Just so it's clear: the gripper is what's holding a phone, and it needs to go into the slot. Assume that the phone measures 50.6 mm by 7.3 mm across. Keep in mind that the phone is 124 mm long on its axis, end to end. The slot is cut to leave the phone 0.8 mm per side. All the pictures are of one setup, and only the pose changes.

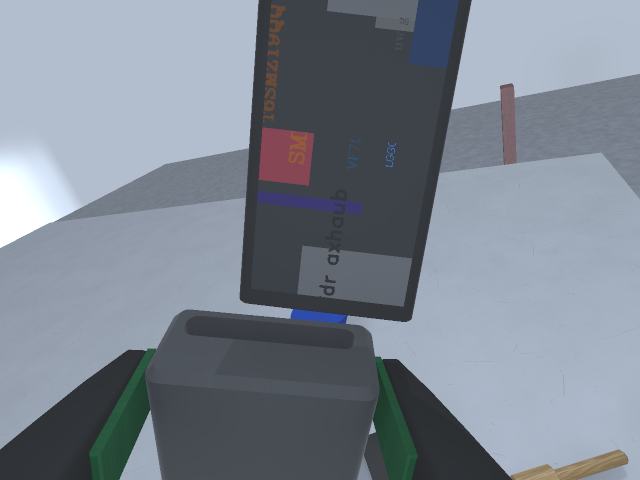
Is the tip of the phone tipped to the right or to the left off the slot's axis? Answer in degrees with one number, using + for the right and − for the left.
-1

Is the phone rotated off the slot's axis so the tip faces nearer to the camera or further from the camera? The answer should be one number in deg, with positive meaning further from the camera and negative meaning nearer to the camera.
-14

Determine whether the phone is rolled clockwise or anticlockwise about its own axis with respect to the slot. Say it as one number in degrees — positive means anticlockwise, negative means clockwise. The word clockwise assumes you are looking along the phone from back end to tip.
-2

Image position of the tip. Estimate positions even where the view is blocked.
(325, 308)

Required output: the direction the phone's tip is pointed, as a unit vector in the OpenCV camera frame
[-0.11, 0.96, 0.25]

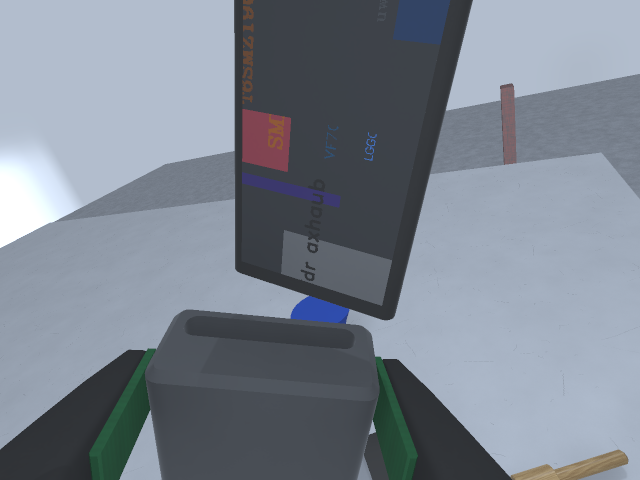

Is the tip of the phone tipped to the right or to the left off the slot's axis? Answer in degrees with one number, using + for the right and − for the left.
0

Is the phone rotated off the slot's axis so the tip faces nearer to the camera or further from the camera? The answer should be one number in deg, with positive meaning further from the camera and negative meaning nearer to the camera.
0

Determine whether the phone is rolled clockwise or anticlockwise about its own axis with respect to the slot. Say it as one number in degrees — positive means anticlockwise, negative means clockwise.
-21

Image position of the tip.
(311, 290)

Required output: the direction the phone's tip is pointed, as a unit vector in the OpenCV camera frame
[-0.10, 0.88, 0.47]

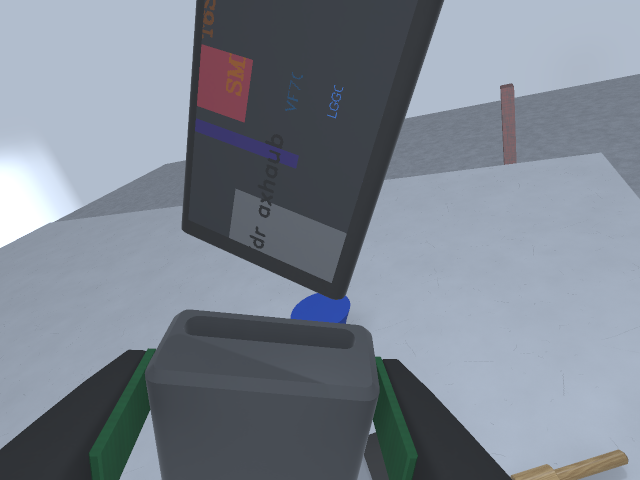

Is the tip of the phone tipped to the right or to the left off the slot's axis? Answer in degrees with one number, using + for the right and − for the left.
-7

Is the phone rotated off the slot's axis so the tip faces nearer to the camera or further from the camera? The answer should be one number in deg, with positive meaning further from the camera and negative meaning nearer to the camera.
2

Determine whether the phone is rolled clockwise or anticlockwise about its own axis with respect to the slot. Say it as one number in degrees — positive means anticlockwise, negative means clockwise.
-22

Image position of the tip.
(260, 259)

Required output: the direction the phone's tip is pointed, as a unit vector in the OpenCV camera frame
[-0.23, 0.85, 0.47]
